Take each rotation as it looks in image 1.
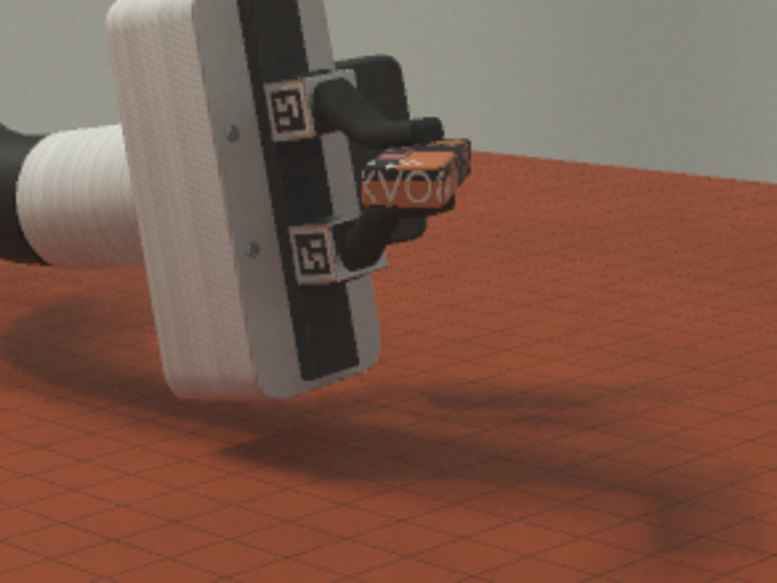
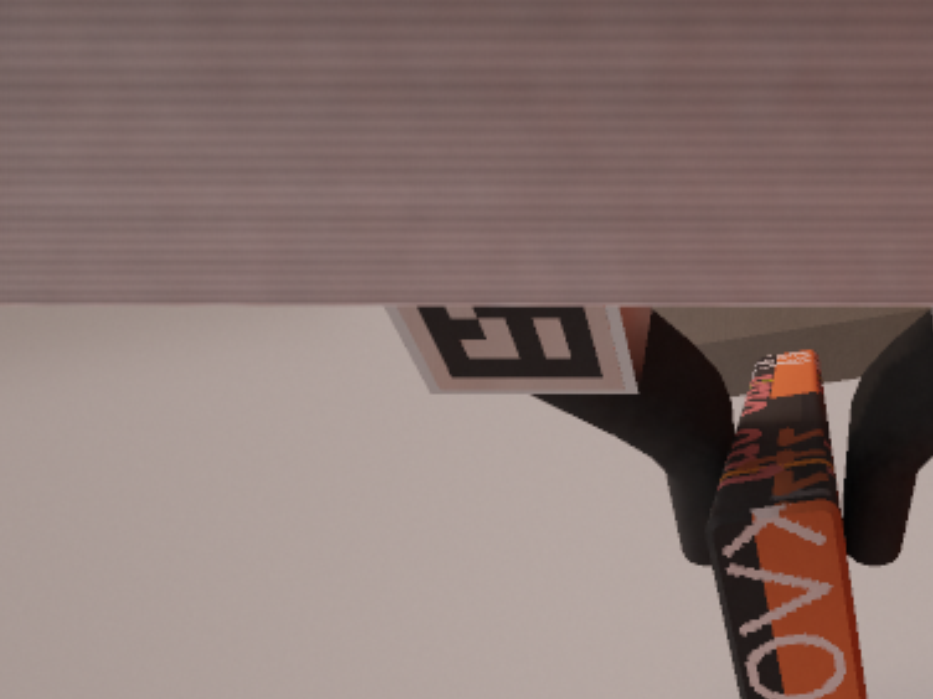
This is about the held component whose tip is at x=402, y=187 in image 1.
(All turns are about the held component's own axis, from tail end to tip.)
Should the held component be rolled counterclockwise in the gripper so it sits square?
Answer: yes
